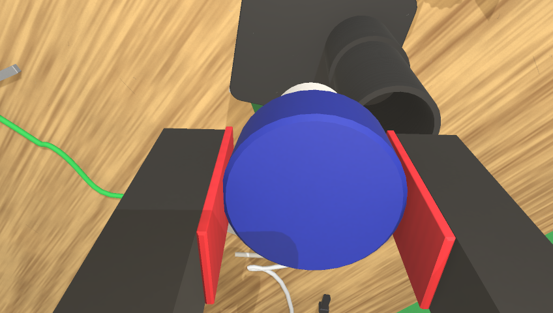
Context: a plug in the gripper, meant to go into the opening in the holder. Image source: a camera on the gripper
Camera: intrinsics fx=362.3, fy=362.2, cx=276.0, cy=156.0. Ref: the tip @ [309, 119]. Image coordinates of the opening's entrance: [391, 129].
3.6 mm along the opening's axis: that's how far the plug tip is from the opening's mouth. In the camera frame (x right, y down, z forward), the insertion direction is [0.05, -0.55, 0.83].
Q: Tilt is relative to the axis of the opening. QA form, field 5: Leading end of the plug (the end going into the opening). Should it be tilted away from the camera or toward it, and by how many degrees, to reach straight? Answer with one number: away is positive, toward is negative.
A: -7°
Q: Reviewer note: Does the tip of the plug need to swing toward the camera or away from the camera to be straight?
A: The tip needs to swing 7° toward the camera.
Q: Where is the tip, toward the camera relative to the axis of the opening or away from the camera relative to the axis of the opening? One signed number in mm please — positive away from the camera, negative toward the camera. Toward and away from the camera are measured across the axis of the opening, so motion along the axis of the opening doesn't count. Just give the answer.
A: -13
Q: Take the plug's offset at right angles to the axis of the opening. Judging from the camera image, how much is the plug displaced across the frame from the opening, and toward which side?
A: 24 mm toward the left
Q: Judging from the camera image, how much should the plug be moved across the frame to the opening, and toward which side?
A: 24 mm toward the right
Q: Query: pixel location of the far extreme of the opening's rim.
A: [397, 161]
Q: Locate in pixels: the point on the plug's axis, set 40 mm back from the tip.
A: [312, 187]
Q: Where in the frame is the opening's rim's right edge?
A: [434, 119]
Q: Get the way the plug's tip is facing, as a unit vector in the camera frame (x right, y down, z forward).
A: [0.07, -0.44, 0.89]
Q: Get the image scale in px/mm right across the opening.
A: 3.3
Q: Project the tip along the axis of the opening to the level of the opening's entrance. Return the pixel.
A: [309, 114]
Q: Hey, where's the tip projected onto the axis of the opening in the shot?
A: [394, 135]
